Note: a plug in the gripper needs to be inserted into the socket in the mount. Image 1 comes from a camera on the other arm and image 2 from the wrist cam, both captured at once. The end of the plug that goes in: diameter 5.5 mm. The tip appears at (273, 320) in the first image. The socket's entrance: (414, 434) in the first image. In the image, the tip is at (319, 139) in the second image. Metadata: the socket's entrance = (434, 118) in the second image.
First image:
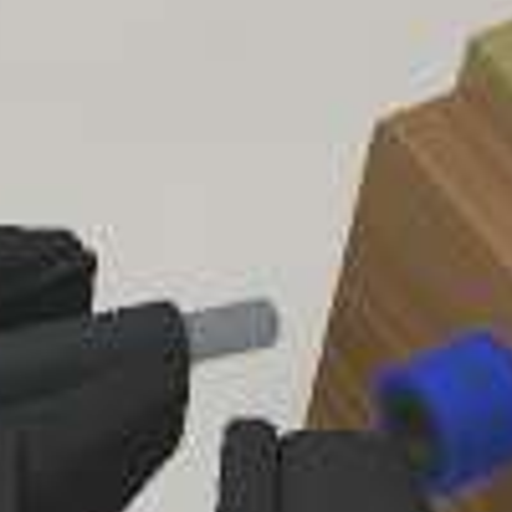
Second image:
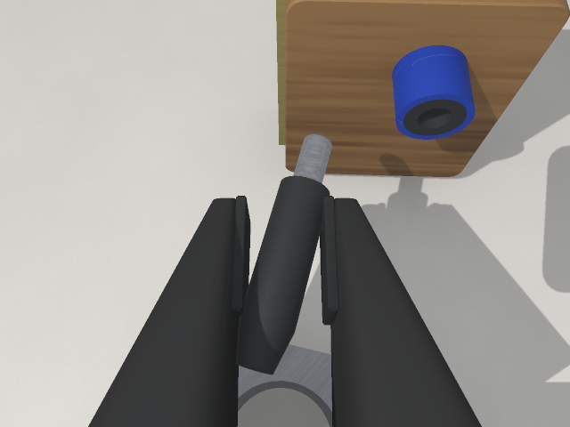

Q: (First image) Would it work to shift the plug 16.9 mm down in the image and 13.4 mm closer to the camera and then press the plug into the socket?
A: Not yet. Tilt the plug's tail end 11° down in the image and 7° closer to the camera, pivoting on its tip. Then make that move, and guide it straight in.
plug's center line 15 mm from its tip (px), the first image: (141, 348)
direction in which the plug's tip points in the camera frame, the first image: [0.95, -0.21, 0.22]
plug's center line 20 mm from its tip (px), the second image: (292, 233)
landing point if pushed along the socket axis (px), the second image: (319, 125)
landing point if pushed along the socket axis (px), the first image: (297, 310)
